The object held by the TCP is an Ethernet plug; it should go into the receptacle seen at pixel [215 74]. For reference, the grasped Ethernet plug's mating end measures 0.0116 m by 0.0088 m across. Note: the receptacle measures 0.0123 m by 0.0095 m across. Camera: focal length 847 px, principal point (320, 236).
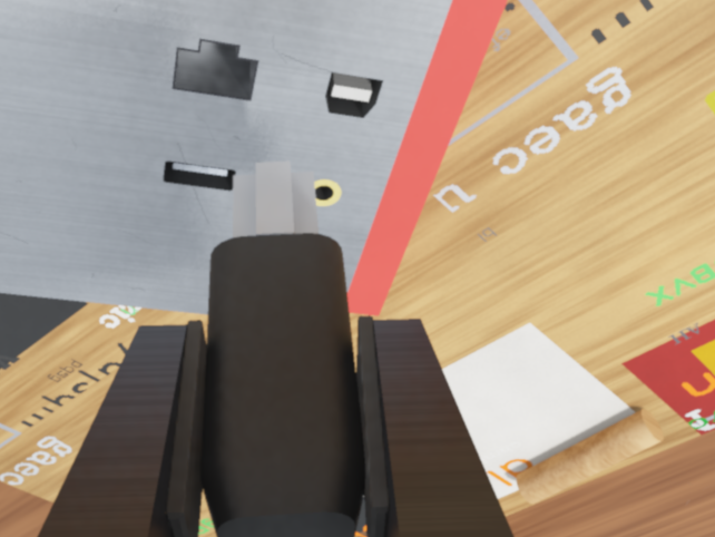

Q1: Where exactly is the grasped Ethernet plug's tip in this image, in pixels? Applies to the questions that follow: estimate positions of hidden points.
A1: (274, 189)
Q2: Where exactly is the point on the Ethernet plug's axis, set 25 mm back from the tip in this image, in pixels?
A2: (279, 320)
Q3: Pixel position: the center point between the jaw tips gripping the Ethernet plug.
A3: (282, 346)
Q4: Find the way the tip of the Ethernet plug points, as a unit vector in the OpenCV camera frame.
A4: [-0.06, -0.71, 0.71]
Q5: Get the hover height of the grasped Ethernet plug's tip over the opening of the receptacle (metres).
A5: 0.0219
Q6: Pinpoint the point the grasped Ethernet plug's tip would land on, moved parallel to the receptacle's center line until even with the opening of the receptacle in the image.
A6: (274, 102)
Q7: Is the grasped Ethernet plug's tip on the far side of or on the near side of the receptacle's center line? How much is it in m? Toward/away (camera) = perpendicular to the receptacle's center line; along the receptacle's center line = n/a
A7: 0.0047 m to the far side
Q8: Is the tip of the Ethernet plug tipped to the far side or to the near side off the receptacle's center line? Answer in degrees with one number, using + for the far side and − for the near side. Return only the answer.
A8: 0
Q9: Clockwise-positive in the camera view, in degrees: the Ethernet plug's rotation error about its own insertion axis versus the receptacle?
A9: -13°
